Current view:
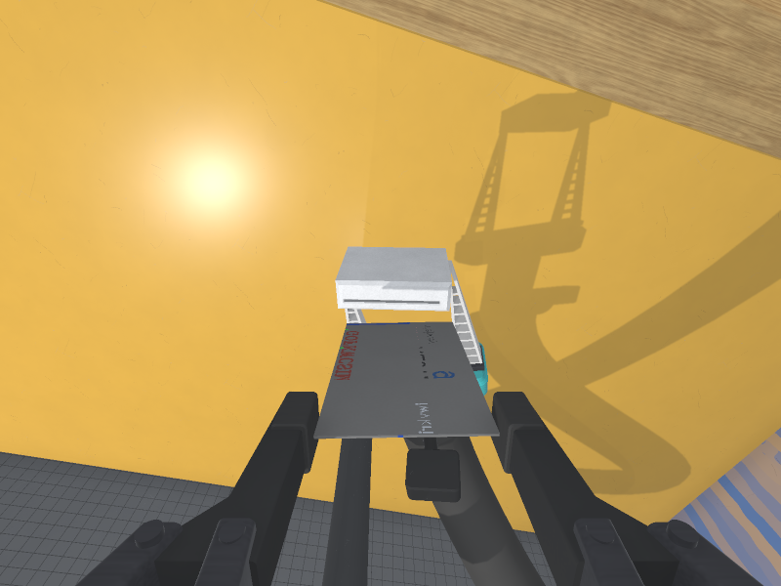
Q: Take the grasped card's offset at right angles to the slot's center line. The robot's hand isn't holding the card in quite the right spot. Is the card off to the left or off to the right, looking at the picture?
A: It's off to the right.
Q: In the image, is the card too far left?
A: No
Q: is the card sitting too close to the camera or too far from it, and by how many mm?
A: too close to the camera, 2 mm
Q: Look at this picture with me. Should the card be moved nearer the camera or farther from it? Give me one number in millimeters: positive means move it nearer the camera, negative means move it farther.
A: -2 mm
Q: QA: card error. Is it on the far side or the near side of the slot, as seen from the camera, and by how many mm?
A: Near side, 2 mm
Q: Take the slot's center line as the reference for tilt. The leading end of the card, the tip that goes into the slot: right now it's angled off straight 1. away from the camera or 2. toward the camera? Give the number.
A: 1
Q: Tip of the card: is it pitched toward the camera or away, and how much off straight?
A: Away, 13°
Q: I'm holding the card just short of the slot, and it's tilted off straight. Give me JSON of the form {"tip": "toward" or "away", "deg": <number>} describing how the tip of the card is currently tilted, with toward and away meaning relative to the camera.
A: {"tip": "away", "deg": 13}
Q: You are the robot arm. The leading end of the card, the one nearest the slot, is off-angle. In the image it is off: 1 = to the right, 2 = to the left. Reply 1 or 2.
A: 2
